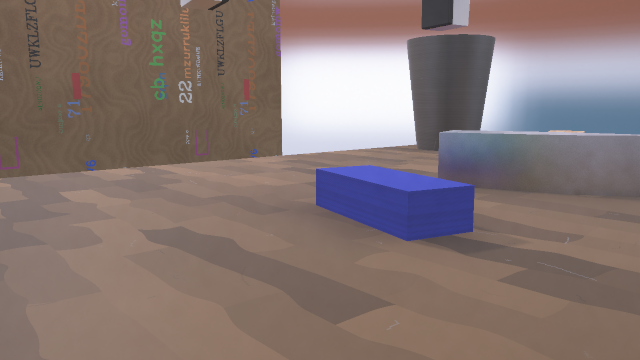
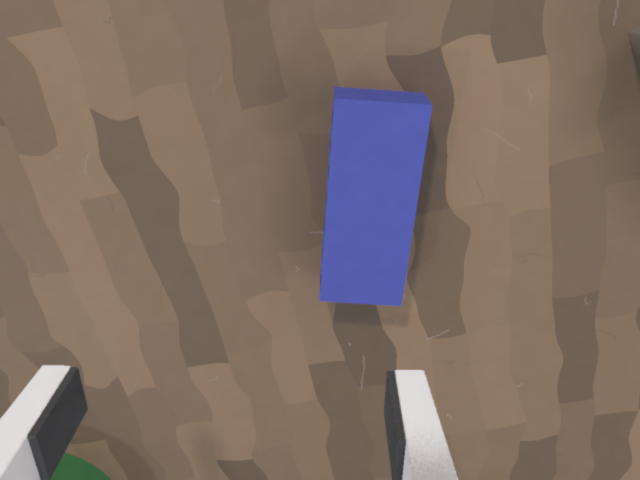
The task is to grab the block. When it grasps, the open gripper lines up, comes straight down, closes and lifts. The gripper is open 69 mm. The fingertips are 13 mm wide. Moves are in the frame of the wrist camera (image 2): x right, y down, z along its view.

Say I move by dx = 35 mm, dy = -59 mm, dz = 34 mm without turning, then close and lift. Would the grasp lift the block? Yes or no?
Yes

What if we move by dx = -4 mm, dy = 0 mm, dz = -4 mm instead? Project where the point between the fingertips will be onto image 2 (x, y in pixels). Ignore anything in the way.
[212, 393]

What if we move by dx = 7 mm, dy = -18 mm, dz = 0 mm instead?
[263, 312]
